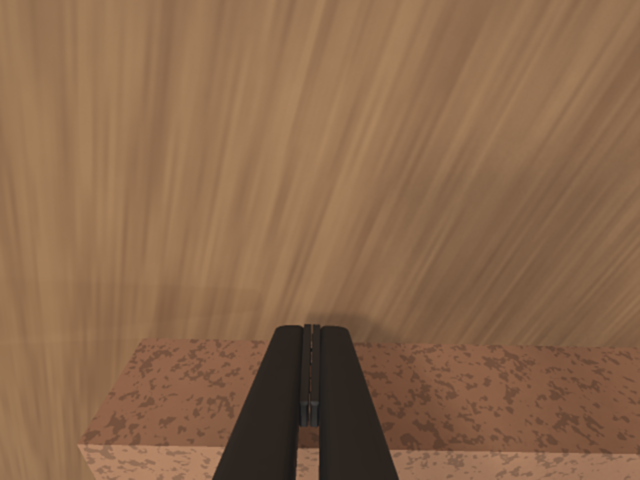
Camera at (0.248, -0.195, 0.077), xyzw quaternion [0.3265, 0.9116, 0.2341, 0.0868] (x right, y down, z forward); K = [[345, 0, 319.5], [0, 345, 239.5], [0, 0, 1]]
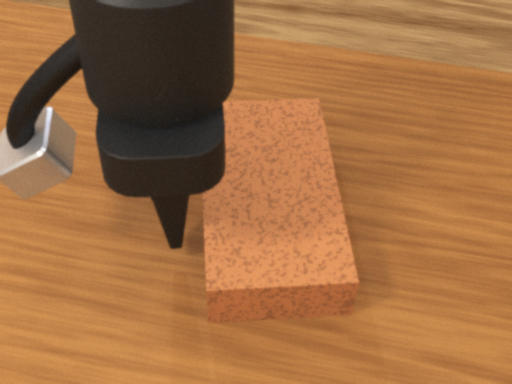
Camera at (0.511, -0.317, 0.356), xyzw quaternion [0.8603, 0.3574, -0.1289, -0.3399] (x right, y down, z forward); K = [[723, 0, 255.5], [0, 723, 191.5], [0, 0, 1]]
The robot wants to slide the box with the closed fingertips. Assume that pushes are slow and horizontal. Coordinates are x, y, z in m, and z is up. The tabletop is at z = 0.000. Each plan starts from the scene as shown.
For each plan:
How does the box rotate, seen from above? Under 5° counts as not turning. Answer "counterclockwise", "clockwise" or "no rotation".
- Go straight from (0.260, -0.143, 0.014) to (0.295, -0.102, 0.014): no rotation
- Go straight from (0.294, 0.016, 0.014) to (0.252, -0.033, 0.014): counterclockwise
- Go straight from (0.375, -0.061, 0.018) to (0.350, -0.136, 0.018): clockwise
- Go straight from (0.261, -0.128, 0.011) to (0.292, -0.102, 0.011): no rotation
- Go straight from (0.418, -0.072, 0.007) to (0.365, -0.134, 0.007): clockwise
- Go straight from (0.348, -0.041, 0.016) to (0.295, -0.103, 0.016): no rotation
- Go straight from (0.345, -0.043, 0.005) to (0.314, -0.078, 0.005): no rotation
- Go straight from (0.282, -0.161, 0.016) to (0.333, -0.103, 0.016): counterclockwise
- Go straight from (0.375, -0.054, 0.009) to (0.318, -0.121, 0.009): clockwise
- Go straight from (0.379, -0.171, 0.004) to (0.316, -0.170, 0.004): clockwise
